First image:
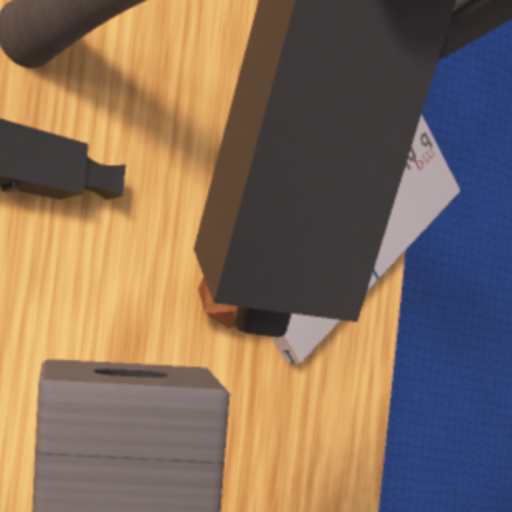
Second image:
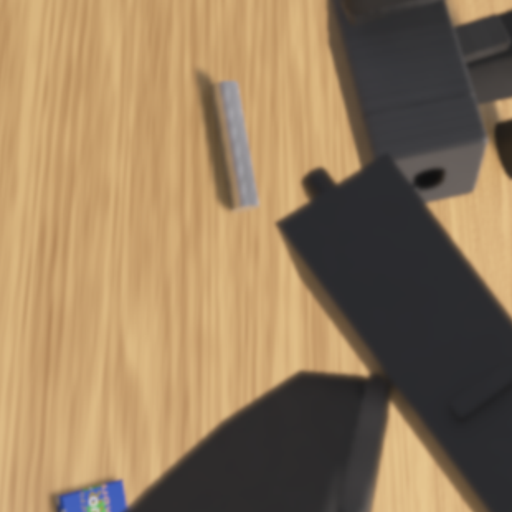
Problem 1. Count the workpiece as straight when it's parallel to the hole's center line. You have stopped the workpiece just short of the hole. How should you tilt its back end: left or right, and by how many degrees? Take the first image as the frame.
Left, 9°
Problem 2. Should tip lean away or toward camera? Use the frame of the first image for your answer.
toward
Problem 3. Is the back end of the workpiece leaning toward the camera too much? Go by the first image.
Yes
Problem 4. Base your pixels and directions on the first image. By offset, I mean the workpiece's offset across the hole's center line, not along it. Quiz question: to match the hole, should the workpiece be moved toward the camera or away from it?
Toward it
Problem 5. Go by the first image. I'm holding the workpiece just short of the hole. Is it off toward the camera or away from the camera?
It's off away from the camera.
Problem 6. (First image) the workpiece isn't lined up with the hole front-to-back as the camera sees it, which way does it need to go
forward, toward the camera
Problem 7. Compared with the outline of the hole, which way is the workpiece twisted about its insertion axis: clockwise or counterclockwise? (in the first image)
It's twisted counterclockwise.
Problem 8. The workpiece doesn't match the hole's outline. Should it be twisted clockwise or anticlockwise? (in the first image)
clockwise
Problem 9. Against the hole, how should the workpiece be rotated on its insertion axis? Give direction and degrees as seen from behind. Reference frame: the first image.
Clockwise 5°
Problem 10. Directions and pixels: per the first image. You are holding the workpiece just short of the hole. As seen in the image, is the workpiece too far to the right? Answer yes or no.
Yes
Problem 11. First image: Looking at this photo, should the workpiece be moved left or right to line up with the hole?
It should be moved left.
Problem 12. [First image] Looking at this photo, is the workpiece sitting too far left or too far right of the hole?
It's sitting too far right.
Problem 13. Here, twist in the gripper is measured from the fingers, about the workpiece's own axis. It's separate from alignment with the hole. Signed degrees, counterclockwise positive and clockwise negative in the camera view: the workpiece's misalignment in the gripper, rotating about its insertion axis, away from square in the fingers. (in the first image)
5°
